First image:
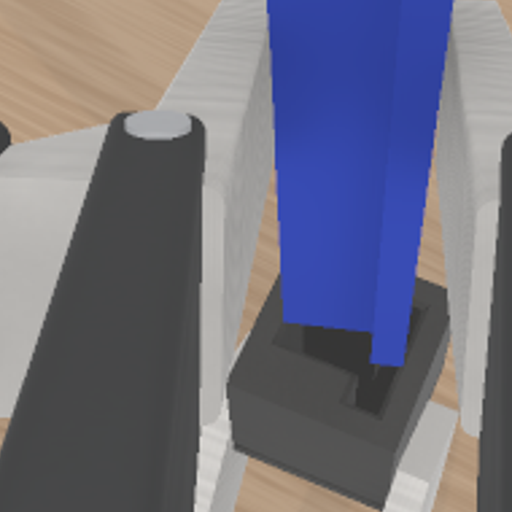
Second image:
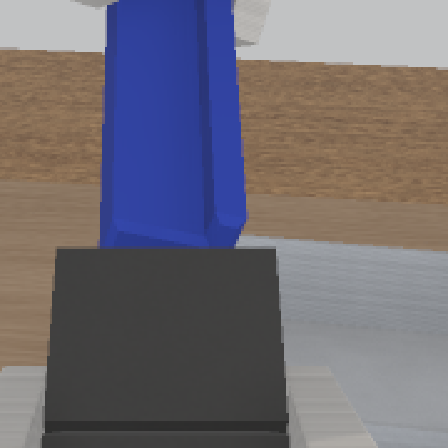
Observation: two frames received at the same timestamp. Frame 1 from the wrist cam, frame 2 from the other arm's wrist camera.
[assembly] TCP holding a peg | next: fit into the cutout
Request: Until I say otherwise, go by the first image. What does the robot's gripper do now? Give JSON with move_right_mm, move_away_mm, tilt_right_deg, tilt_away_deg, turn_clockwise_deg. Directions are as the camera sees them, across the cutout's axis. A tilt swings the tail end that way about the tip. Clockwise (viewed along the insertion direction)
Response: {"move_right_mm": -0.1, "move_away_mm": 0.0, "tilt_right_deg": 1, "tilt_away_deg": 0, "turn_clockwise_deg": 16}
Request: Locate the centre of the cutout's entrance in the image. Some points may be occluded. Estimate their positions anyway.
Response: (345, 337)
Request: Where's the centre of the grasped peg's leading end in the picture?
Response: (348, 305)
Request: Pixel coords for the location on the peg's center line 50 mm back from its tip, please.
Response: (356, 120)
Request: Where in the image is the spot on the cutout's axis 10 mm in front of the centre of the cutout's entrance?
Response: (347, 310)
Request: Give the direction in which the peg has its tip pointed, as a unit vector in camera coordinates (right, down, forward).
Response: [-0.05, 0.54, 0.84]
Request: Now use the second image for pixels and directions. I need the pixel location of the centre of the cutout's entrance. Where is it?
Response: (166, 323)
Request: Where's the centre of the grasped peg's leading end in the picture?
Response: (167, 257)
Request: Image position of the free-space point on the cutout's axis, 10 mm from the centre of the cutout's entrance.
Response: (166, 267)
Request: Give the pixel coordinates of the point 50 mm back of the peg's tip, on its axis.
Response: (164, 32)
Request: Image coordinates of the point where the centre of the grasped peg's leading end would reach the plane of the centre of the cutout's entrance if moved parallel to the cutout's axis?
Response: (167, 323)
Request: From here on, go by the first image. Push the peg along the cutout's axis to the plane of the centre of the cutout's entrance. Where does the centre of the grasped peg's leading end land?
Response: (346, 337)
